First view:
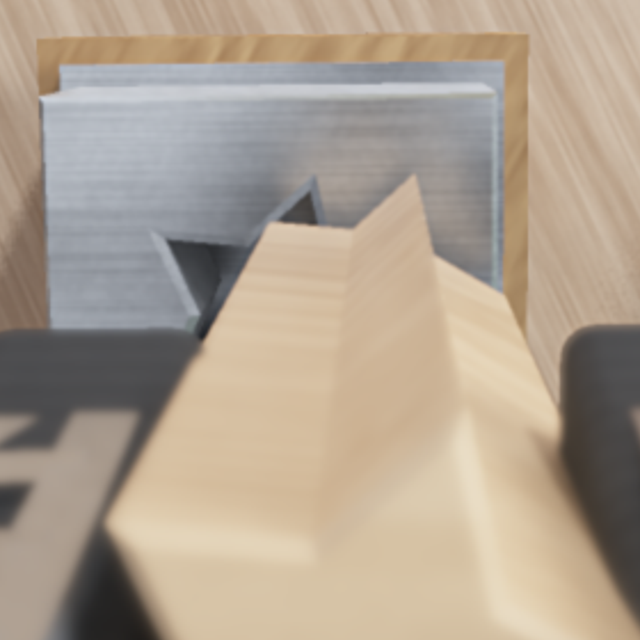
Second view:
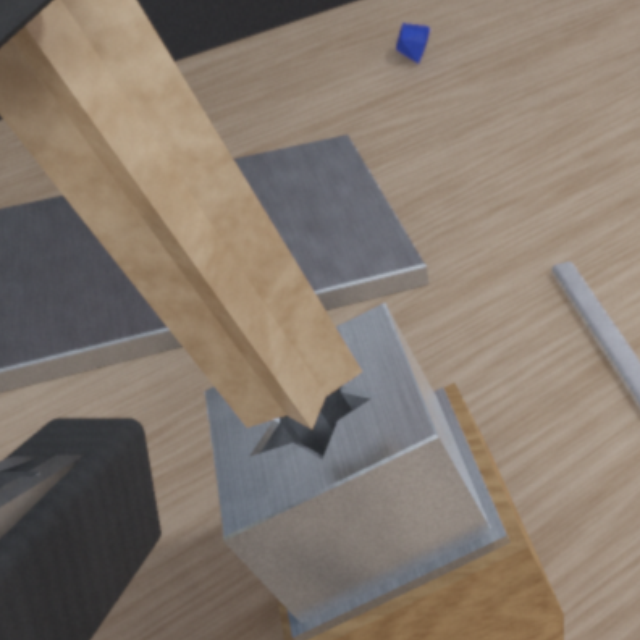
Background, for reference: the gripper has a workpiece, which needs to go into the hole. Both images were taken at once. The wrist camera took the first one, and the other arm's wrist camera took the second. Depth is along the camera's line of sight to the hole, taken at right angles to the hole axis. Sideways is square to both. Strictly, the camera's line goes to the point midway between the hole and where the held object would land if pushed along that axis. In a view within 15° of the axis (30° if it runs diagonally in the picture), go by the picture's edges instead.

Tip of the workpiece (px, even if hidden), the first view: (375, 296)
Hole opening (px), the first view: (271, 315)
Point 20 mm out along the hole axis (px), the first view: (257, 353)
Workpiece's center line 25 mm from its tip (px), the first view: (374, 345)
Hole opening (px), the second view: (310, 410)
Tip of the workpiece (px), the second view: (303, 389)
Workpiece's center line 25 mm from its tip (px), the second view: (214, 261)
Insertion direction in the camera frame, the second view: [0.33, 0.63, 0.71]
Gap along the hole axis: 11.1 mm
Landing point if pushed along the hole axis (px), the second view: (335, 436)
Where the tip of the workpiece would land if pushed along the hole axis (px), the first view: (376, 278)
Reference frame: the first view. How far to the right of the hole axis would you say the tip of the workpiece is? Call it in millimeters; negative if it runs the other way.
8.7
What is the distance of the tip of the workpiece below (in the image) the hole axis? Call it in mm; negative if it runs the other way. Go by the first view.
-3.1
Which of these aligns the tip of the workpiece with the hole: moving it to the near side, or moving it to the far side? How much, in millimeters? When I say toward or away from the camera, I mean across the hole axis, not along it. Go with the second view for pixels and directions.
9.2 mm to the far side
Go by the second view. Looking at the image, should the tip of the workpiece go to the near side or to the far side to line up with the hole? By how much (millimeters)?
9.2 mm to the far side
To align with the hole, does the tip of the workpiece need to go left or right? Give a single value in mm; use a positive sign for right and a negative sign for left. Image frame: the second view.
-1.0
